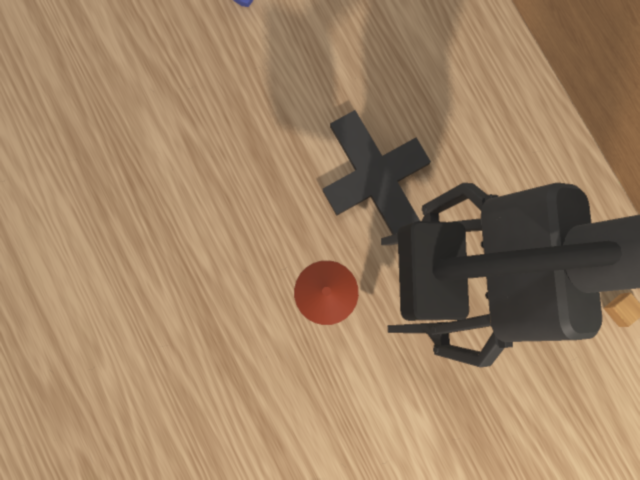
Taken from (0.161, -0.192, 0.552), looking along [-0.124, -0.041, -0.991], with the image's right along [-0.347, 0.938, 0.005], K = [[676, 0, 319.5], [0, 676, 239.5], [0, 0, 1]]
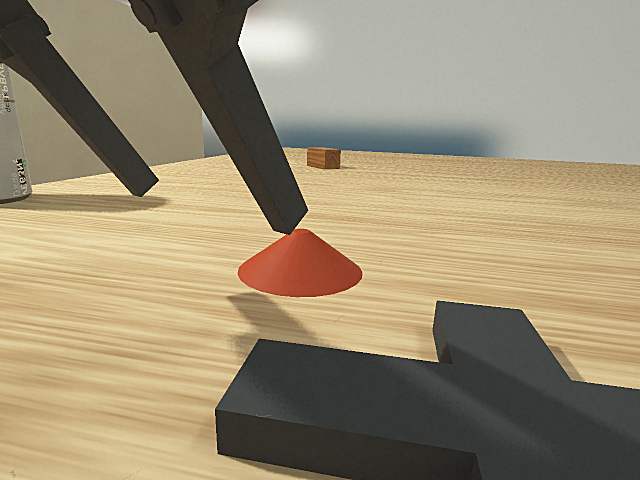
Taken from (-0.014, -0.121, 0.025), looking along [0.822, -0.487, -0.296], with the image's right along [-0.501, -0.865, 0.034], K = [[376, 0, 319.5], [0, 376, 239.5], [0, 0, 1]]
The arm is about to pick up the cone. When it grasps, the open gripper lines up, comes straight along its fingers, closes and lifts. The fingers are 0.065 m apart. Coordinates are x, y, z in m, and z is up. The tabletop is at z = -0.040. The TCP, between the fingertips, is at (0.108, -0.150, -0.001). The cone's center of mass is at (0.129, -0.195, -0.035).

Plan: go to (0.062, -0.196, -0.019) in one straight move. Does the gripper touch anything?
No.
